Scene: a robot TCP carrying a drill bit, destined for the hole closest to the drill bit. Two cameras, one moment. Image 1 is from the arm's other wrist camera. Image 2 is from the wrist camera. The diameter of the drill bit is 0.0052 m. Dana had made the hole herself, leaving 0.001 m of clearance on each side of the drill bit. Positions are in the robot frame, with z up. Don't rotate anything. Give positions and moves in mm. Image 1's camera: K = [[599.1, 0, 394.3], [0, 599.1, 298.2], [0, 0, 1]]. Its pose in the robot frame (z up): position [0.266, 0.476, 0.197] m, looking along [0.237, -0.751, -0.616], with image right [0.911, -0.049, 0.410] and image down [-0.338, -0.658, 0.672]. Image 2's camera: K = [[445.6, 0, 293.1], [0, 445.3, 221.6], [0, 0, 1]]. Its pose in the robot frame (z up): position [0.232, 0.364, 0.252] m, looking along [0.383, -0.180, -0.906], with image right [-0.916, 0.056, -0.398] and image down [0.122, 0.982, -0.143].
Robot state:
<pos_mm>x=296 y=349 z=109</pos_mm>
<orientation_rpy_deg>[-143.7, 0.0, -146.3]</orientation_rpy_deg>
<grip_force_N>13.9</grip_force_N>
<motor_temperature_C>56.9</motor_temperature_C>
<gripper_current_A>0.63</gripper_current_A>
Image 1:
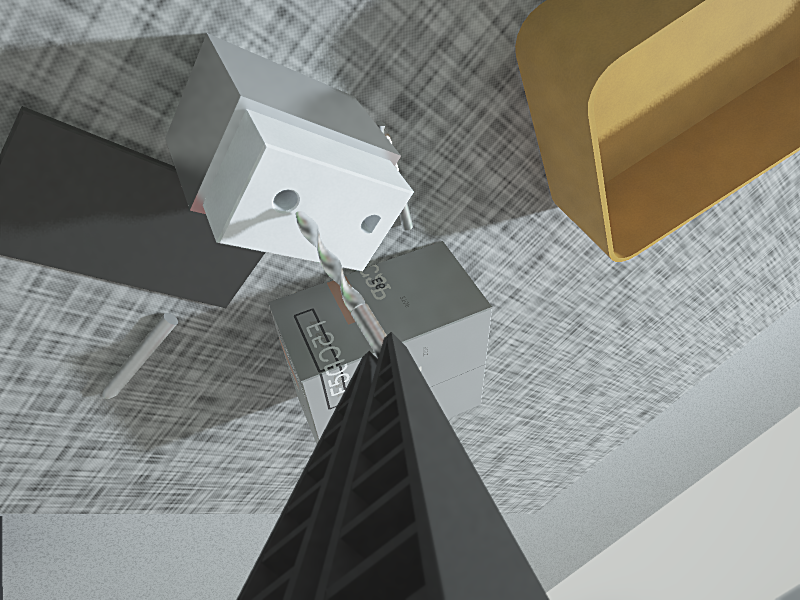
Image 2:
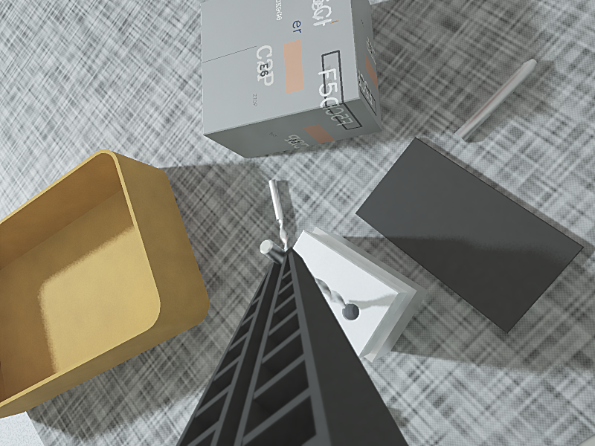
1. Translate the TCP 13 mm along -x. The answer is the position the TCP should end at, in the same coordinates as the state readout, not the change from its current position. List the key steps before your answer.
Now at x=296 y=349 z=109
Move by x=-13 y=0 z=0
x: 296 - 13 = 283
y: 349 + 0 = 349
z: 109 + 0 = 109
Answer: x=283 y=349 z=109
